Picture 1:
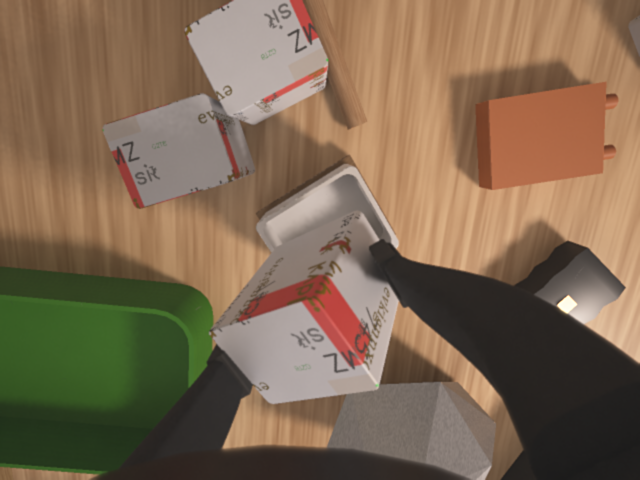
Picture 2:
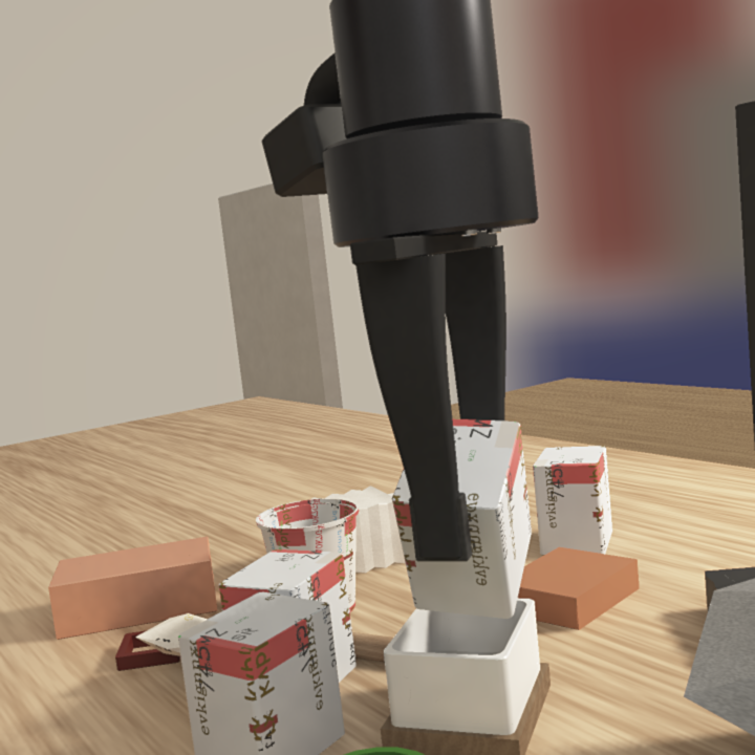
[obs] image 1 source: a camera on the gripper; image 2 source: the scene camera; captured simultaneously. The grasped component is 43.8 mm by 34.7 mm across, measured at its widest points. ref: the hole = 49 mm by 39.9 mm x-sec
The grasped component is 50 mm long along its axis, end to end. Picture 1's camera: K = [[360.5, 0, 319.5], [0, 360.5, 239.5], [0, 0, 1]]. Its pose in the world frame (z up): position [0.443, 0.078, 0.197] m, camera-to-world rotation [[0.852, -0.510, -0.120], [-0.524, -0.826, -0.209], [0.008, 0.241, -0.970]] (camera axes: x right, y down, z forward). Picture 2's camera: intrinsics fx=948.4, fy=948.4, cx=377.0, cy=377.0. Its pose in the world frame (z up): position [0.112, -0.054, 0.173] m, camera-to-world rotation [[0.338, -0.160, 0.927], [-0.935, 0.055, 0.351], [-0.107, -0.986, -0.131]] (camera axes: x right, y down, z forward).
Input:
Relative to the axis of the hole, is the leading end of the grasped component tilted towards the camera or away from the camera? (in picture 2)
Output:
away
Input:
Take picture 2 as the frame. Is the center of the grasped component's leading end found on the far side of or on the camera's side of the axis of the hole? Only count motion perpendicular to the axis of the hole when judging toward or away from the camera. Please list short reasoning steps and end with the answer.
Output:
Picture 2: leading end at [474, 567], hole at [461, 624]
Picture 1: leading end at [336, 263], hole at [327, 235]
Let g be the gap along the axis, d the offset away from picture 2's camera, and s the offset to the right in picture 2
s ≈ 6.5 mm
In picture 2 it looks 19.2 mm out along the axis: 0.92 g + 0.38 d = 19.2
In picture 1 it looks 2.1 mm across the axis (right is positive): 0.76 d + 0.65 s = 2.1
Solving: g = 22.0 mm, d = -2.8 mm
So: camera's side
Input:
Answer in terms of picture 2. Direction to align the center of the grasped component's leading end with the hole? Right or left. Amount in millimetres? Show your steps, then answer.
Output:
Leading end at [474, 567], hole at [461, 624]
Gap along the axis ≈ 22.0 mm
Pushed straight in, it lands at [480, 626]
Its miss has a component of 18.1 px right
Scale that way ≈ 2.77 px/mm
Offset = 18.1 / 2.77 = 6.5 mm
So: 6.5 mm left
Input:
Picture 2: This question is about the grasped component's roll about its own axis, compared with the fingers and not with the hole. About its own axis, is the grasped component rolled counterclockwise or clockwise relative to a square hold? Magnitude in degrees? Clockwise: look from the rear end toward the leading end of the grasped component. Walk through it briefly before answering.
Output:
Across its leading end, its midline runs from [428, 563] to [521, 571]
Square in the fingers, that would run from [429, 562] to [521, 572]
So it's rolled about 1° counterclockwise
So: 1° counterclockwise
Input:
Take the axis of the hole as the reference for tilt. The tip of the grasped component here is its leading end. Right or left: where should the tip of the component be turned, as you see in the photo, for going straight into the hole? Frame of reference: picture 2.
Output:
left
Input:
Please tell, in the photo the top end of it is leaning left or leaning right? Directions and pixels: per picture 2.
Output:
left
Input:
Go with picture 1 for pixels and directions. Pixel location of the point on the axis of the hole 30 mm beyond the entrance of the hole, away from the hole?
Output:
[330, 253]
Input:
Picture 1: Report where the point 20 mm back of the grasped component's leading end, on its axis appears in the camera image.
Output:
[320, 295]
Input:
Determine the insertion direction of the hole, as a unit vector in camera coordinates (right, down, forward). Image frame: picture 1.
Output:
[-0.01, -0.24, 0.97]
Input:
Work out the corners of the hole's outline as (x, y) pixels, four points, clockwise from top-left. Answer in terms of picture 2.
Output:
[428, 597], [529, 600], [501, 656], [388, 650]
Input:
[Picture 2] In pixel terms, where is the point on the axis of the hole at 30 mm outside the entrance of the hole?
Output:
[453, 544]
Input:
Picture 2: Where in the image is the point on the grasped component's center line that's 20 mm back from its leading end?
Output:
[468, 526]
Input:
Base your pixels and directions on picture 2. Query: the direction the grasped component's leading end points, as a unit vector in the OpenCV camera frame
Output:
[0.17, 0.82, 0.55]
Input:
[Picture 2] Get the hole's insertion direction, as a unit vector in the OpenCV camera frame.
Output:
[0.11, 0.99, 0.13]
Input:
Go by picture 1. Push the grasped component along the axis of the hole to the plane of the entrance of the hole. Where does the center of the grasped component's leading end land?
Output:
[334, 249]
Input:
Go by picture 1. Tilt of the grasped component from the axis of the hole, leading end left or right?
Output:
right
